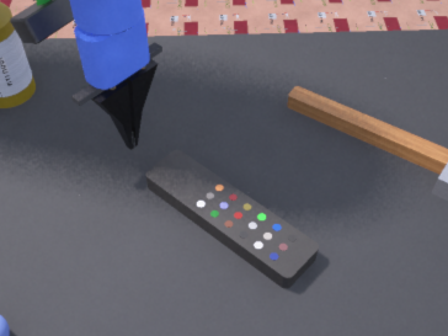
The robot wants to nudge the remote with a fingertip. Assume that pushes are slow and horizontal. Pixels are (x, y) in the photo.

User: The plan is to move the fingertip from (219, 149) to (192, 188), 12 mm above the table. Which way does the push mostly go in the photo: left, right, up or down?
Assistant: down

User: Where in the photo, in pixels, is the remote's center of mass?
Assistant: (227, 214)

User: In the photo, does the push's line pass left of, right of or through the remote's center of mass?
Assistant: Left of it

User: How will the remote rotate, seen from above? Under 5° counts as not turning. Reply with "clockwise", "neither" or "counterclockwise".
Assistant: counterclockwise
